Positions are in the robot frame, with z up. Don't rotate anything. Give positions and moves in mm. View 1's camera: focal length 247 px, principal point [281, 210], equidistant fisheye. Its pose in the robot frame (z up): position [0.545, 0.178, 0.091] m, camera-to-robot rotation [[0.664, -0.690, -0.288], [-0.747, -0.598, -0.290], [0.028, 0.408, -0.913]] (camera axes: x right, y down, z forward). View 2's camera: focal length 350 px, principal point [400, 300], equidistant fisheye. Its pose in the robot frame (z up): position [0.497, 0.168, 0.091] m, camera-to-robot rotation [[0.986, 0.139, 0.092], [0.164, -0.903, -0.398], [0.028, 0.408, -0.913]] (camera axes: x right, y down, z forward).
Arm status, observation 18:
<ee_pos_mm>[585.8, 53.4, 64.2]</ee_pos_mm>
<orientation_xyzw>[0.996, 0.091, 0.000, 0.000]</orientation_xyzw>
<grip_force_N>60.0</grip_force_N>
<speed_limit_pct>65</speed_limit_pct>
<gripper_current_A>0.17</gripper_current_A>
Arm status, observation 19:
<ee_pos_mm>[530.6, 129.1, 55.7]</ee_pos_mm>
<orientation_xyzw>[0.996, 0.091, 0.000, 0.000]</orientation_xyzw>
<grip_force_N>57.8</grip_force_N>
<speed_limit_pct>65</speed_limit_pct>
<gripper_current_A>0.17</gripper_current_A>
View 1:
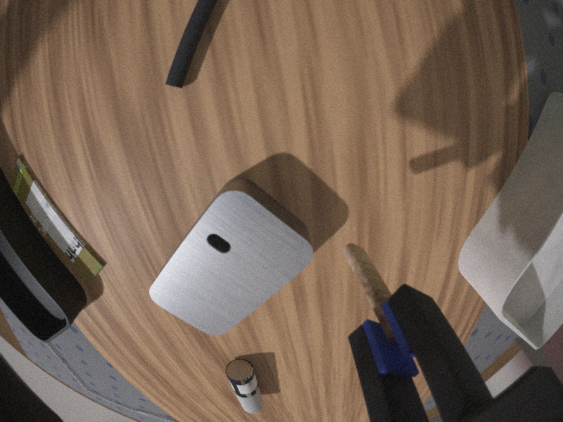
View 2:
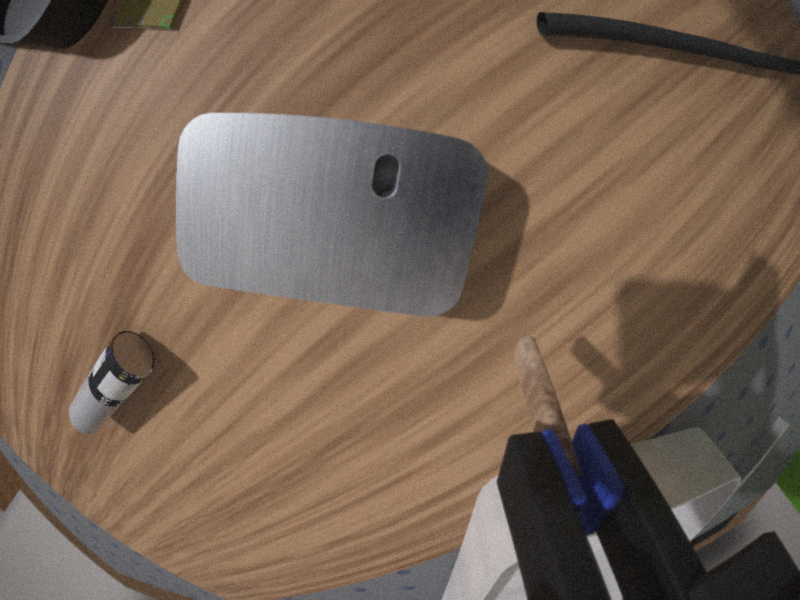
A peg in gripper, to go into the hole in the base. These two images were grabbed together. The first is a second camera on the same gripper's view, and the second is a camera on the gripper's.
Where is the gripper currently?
[530.6, 129.1, 55.7]

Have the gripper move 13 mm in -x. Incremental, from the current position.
[-13.0, 0.0, 0.0]

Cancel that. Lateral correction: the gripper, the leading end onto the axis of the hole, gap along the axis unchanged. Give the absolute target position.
[496.4, 157.4, 55.7]
